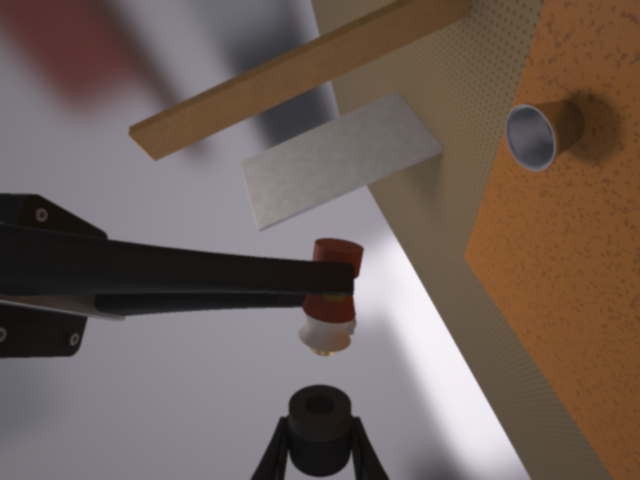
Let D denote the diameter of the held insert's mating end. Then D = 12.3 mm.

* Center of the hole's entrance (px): (320, 403)
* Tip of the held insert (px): (322, 347)
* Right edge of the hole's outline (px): (334, 403)
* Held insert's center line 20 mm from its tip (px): (329, 305)
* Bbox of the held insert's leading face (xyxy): [309, 339, 336, 356]
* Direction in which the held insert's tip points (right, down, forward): [-0.14, 0.96, 0.25]
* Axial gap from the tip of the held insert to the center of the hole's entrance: 27 mm
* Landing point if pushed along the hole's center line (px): (322, 405)
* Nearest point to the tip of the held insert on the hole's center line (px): (320, 346)
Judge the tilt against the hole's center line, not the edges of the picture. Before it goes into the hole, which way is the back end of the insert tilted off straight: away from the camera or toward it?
The back end is tilted 6° toward the camera.
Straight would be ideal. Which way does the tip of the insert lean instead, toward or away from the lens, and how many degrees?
Away from the lens, 6°
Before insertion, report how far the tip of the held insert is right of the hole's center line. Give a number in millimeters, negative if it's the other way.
+1
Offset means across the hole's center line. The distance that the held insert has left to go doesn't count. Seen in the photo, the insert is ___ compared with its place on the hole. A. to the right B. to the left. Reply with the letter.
A
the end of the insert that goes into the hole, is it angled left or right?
left
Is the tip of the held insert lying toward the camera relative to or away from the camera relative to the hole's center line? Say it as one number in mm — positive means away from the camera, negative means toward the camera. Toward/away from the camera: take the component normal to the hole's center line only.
-1
